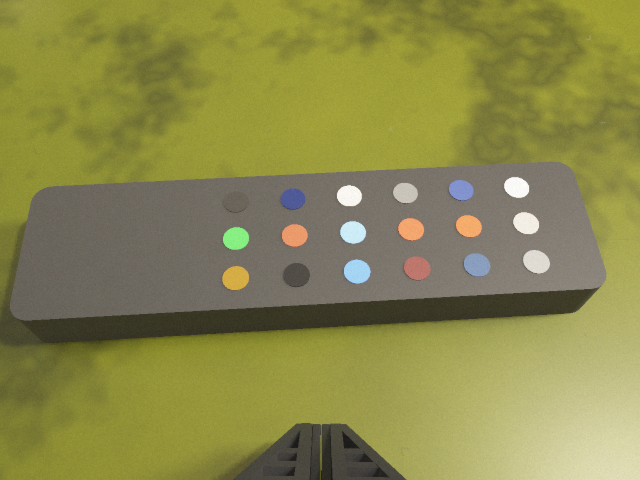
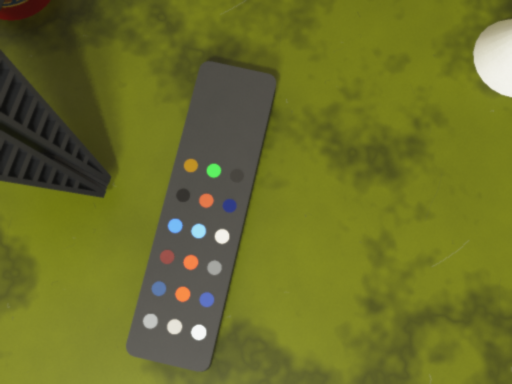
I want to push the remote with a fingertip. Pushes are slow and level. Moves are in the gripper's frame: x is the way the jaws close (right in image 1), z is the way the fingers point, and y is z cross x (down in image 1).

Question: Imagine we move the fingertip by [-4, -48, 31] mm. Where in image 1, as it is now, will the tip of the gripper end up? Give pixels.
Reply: [309, 237]

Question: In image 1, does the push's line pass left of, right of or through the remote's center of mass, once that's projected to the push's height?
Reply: Through it

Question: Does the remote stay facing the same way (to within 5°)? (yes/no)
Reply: yes
